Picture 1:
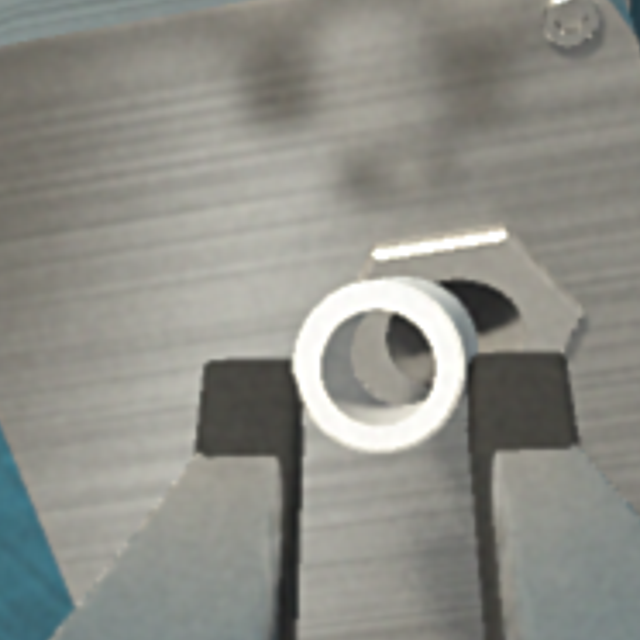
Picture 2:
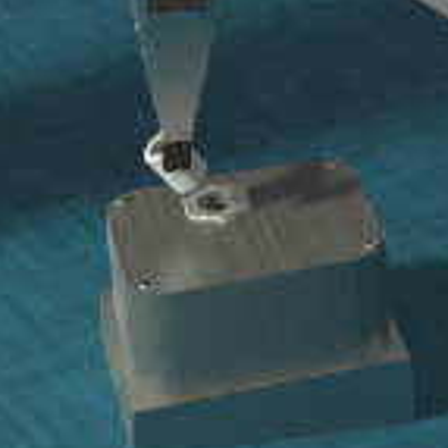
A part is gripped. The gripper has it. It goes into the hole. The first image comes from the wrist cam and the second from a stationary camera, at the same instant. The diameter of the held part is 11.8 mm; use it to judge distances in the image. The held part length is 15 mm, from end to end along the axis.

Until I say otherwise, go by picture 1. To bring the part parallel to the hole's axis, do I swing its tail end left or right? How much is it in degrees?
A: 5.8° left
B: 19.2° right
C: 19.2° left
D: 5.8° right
D
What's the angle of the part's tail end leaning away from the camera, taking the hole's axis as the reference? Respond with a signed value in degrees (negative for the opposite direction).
-33.6
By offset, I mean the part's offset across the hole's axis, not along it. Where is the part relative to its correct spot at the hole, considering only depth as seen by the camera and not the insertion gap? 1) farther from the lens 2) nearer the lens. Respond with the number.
2
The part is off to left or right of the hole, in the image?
Left
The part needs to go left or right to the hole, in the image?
Right
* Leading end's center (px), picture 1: x=402, y=353
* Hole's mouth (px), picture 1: x=455, y=337
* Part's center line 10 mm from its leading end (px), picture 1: x=386, y=362
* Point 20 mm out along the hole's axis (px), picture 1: x=468, y=493
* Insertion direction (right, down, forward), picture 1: [0.02, -0.62, 0.79]
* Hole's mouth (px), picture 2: x=216, y=201
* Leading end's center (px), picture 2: x=190, y=176
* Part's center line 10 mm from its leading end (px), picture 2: x=170, y=155
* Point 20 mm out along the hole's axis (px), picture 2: x=212, y=141
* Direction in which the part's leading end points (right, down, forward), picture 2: [0.56, 0.72, 0.42]
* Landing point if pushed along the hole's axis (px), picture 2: x=193, y=211
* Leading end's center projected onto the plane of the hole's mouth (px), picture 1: x=399, y=269
